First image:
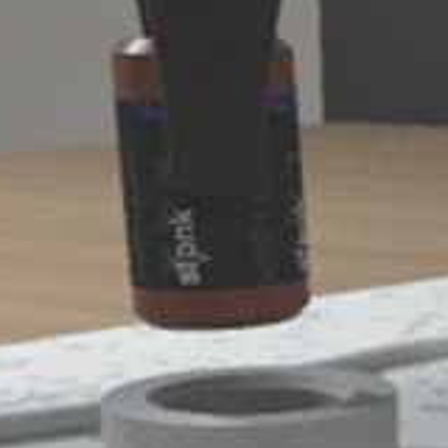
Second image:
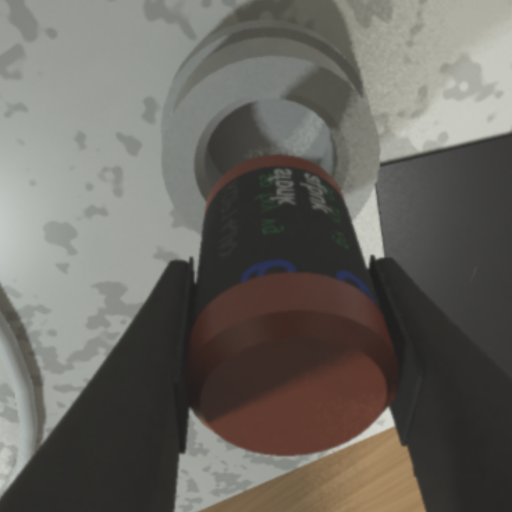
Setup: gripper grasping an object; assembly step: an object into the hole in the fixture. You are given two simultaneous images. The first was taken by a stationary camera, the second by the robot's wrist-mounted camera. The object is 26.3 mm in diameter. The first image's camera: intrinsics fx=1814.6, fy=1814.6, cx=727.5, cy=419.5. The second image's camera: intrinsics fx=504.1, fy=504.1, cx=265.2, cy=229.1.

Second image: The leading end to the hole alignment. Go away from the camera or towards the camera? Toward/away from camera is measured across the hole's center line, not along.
Towards

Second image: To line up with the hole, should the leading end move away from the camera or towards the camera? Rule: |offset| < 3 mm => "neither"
Towards

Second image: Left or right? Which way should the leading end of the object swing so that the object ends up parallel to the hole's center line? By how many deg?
1 deg left

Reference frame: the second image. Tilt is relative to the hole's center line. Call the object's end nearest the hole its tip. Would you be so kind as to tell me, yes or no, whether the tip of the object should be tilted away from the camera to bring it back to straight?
Yes

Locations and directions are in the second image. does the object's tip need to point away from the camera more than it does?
yes
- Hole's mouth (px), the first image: (252, 393)
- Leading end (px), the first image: (224, 319)
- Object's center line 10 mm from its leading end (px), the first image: (218, 254)
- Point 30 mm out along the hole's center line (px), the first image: (244, 199)
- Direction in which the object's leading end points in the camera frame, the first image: [0.02, 0.98, 0.22]
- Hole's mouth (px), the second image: (271, 168)
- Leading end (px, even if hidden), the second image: (274, 213)
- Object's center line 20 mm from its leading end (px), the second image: (281, 281)
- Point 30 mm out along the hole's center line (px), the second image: (284, 251)
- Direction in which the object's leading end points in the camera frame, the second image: [-0.04, -0.56, 0.83]
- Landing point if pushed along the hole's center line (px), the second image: (270, 184)
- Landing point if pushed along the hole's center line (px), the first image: (227, 394)

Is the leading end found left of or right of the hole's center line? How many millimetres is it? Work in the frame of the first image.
4 mm left

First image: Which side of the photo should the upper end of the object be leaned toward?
The right.
